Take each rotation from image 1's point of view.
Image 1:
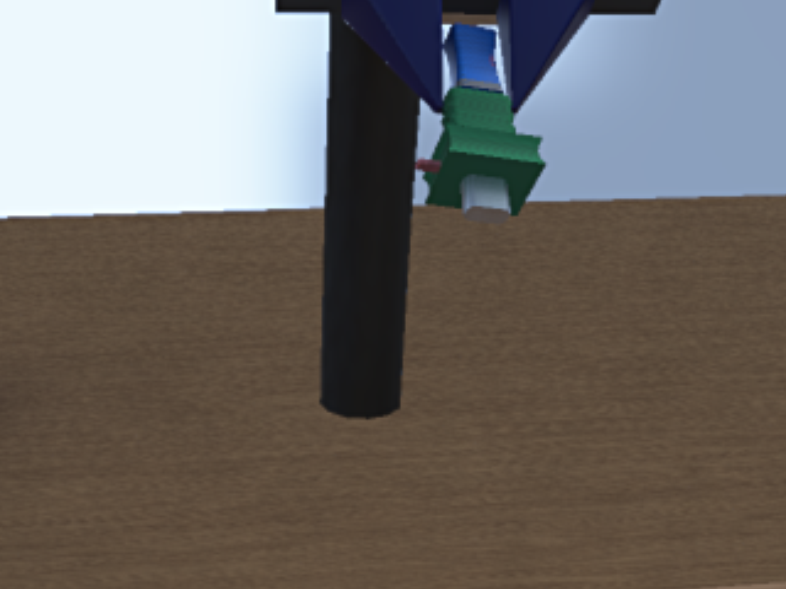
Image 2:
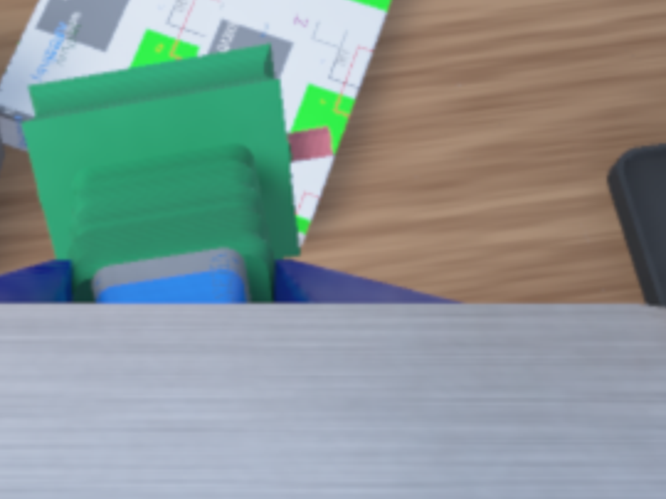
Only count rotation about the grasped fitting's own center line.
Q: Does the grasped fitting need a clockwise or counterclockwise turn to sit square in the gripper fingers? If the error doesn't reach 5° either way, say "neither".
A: counterclockwise
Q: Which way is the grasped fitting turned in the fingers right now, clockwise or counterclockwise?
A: clockwise
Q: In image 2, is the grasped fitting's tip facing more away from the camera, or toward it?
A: away
